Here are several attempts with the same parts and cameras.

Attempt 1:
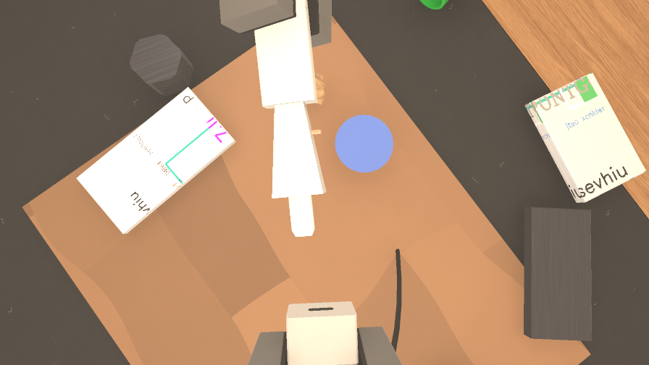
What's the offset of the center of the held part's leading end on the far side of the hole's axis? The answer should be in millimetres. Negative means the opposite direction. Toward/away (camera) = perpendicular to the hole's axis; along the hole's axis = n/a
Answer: 0
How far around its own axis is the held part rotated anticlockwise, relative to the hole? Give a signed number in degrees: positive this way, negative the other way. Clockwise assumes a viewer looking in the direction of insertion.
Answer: -10
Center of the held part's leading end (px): (304, 235)
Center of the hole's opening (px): (320, 309)

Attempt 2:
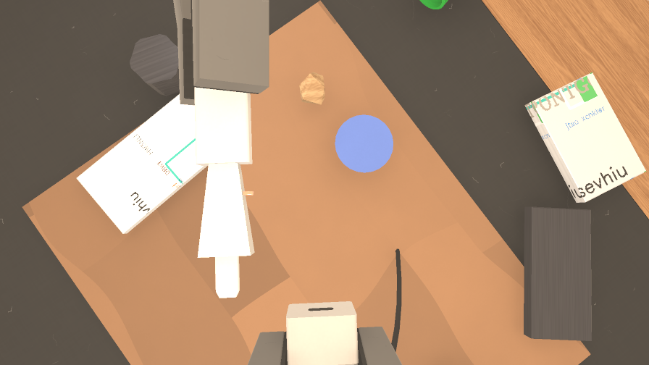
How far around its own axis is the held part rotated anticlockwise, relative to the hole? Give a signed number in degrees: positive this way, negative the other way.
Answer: -1
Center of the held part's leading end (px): (228, 297)
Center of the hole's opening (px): (320, 309)

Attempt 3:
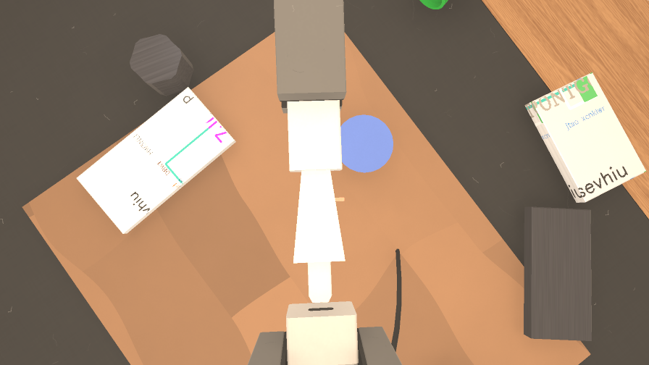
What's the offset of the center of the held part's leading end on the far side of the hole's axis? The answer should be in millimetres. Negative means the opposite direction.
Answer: 0
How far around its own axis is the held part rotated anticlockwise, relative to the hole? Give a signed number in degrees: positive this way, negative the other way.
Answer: 0
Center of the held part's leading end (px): (320, 301)
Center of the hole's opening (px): (320, 309)

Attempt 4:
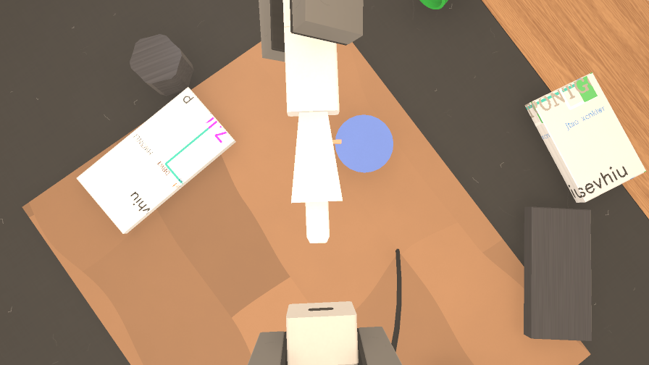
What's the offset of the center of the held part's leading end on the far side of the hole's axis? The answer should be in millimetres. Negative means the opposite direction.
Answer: 0
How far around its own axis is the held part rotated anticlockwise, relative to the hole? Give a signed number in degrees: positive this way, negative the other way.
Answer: 0
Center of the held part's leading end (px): (318, 242)
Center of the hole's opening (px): (320, 309)

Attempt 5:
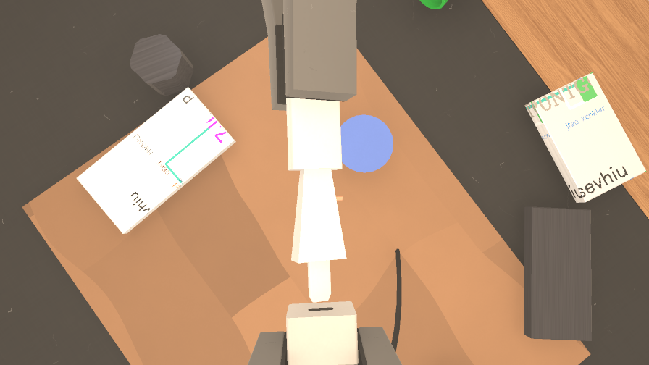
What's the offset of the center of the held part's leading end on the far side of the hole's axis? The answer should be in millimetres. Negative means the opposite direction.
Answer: 0
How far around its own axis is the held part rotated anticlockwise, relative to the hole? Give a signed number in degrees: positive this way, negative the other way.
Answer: 20
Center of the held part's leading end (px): (320, 300)
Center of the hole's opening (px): (320, 309)
